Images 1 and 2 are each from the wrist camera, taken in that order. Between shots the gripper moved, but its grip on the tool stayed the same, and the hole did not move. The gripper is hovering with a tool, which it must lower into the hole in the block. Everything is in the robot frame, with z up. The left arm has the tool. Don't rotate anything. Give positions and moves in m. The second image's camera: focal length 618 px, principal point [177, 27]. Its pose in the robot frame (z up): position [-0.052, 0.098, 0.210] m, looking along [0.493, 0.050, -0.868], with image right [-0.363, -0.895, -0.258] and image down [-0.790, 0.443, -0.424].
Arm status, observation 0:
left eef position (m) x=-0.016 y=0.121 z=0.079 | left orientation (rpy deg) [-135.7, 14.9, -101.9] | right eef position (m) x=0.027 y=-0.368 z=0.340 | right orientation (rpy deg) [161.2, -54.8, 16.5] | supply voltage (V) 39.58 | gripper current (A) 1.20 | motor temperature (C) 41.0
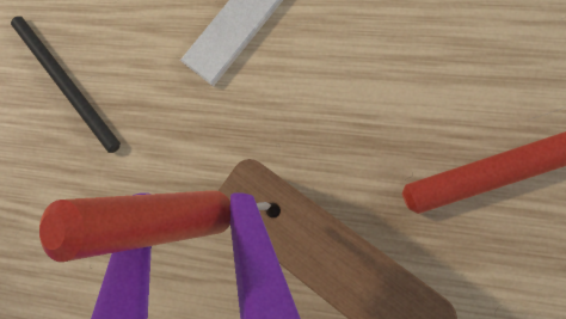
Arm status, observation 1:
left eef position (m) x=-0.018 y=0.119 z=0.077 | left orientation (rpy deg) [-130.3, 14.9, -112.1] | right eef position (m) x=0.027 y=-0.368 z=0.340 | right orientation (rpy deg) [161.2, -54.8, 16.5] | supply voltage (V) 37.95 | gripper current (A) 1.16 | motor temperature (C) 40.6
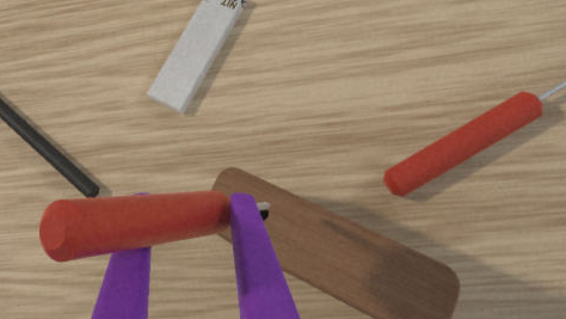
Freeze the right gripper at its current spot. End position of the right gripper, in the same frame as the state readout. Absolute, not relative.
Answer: x=0.027 y=-0.368 z=0.340

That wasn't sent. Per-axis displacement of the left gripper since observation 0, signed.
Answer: x=-0.002 y=-0.002 z=-0.002

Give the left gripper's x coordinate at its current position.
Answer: -0.018 m
